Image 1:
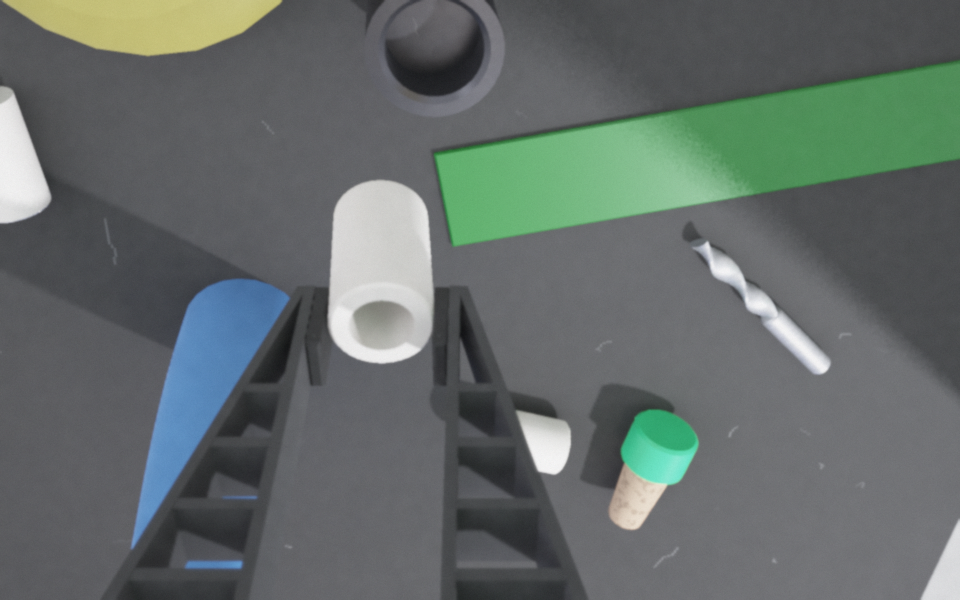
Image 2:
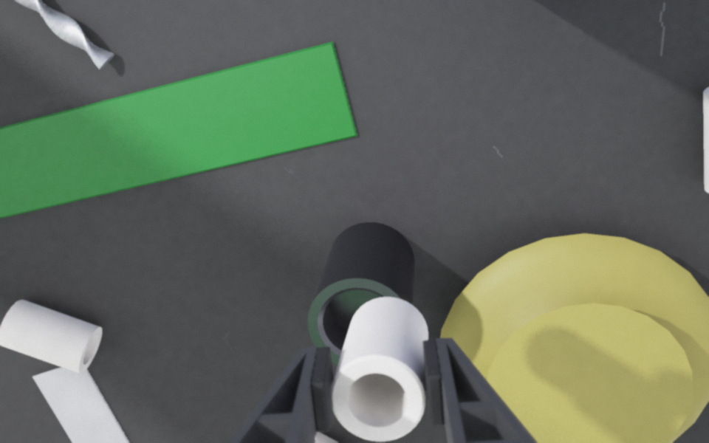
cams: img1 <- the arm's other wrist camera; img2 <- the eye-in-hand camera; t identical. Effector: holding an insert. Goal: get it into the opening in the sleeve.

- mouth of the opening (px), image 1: (434,51)
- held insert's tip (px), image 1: (380,219)
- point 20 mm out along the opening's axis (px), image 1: (439,89)
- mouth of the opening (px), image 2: (359,325)
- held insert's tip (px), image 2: (388,333)
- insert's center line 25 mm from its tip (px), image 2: (379,388)
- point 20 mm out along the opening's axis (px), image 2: (351,364)
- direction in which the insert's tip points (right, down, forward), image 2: [0.12, -0.26, 0.96]
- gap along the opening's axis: 37 mm
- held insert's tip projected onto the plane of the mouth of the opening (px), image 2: (396,264)
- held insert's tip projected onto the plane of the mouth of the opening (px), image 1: (381,133)
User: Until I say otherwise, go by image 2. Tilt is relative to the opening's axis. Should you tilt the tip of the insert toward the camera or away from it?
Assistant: toward
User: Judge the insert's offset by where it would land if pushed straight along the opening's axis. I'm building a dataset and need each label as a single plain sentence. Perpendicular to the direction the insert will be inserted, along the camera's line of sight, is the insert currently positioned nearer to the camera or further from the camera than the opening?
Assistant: It is positioned nearer to the camera.
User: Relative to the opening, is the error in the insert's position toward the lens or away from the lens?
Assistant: Toward the lens
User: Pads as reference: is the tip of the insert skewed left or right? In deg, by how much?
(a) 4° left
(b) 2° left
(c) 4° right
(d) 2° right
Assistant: c
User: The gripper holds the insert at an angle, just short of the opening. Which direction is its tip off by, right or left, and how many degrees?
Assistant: Right, 2 degrees
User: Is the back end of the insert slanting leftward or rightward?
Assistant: It slants leftward.
